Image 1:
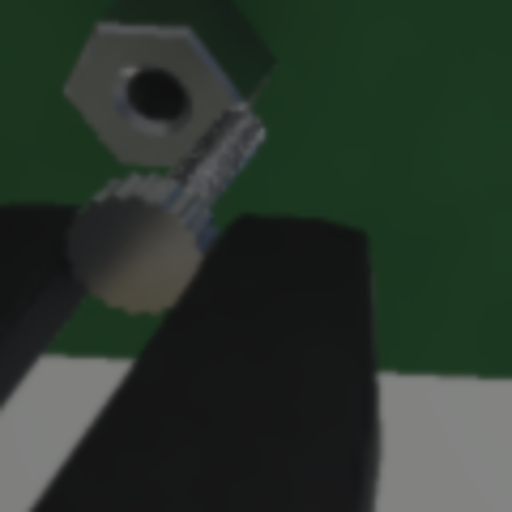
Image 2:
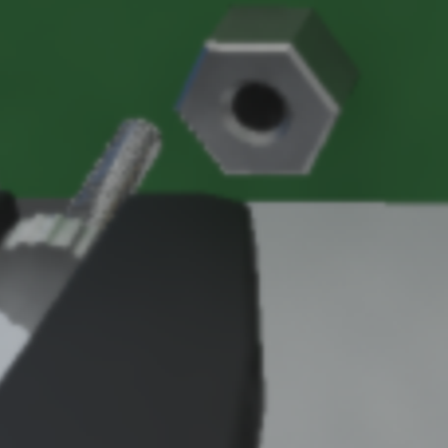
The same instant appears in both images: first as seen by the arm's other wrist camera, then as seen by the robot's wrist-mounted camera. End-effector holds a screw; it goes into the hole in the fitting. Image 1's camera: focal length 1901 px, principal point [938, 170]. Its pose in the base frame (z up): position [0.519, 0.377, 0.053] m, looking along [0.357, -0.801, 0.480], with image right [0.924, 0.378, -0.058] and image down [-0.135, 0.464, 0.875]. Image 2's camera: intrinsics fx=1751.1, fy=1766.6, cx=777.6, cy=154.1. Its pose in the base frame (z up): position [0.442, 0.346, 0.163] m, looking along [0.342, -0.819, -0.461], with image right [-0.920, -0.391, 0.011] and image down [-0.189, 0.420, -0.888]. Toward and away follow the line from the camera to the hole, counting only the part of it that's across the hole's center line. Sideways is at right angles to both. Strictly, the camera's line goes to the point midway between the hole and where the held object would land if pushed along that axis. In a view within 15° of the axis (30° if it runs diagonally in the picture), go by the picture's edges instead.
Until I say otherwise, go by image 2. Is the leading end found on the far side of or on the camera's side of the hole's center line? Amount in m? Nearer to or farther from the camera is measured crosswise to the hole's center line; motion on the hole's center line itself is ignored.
0.0042 m to the far side

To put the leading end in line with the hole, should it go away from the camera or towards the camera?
towards

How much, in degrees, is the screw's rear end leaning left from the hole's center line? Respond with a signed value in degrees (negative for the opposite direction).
-3

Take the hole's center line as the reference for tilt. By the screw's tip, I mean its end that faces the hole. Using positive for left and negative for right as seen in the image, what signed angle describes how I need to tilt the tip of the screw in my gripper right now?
-3°
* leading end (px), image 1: [241, 129]
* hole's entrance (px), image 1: [152, 100]
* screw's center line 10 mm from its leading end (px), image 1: [182, 198]
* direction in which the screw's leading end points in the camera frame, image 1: [0.00, -0.41, 0.91]
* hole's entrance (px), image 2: [255, 112]
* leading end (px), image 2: [140, 137]
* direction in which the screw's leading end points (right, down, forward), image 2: [0.01, -0.53, 0.85]
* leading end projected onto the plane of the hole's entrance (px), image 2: [157, 113]
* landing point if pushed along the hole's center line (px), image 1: [260, 103]

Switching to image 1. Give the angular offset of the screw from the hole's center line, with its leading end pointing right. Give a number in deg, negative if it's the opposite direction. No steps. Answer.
3

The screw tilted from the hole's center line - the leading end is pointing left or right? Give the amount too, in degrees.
3 degrees right
